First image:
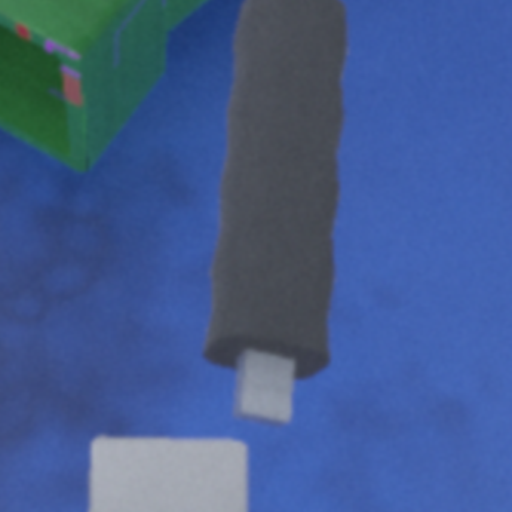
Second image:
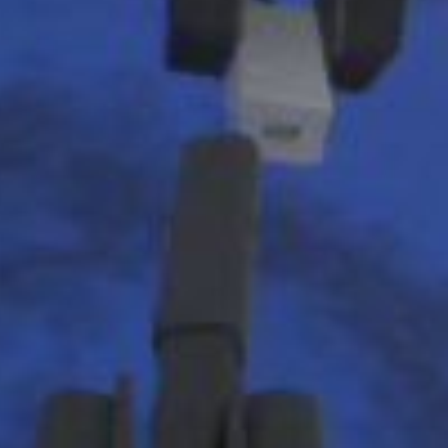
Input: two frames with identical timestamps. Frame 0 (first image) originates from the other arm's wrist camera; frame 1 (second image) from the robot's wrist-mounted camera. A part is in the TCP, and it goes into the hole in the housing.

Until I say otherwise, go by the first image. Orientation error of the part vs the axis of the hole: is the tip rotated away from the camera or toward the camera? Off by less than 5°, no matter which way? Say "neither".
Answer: neither
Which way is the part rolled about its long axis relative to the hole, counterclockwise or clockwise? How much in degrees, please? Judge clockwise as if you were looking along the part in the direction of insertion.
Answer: Hard to tell from this view: somewhere between 5° clockwise and 23° counterclockwise. I'd look again from closer, or from another side.
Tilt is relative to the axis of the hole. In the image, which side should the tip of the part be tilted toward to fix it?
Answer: Right
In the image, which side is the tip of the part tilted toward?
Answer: Left
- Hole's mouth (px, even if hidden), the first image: (168, 456)
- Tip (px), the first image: (261, 419)
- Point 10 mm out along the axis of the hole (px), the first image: (169, 330)
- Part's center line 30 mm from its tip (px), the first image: (288, 79)
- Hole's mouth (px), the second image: (280, 132)
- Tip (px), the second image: (223, 139)
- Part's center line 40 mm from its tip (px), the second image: (196, 372)
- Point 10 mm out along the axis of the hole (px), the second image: (286, 181)
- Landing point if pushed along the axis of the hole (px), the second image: (222, 125)
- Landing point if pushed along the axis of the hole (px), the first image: (262, 458)
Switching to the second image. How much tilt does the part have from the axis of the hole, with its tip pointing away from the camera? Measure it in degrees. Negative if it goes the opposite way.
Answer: 2
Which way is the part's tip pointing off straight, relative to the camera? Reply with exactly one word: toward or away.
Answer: away
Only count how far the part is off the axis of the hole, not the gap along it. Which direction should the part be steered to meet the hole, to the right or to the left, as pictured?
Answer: It should be steered to the right.
